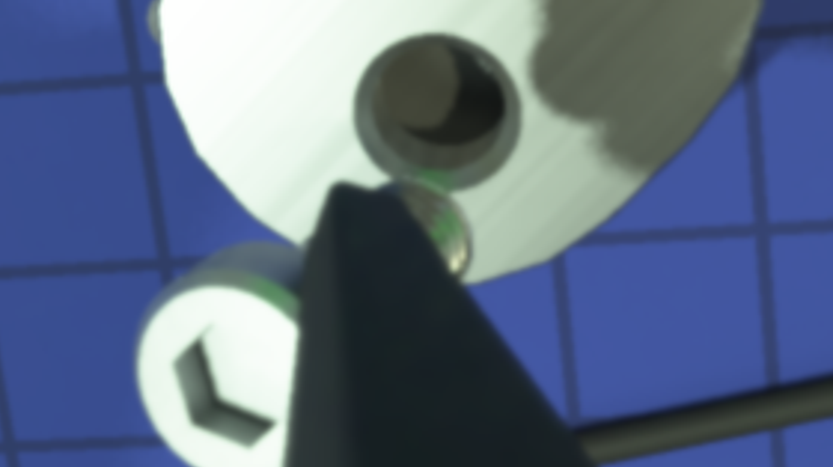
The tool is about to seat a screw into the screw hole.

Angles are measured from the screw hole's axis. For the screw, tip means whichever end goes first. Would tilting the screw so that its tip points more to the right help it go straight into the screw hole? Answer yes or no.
no

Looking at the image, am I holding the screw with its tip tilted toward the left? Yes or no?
No

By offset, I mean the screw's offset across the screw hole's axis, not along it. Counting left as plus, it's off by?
-1.0 mm
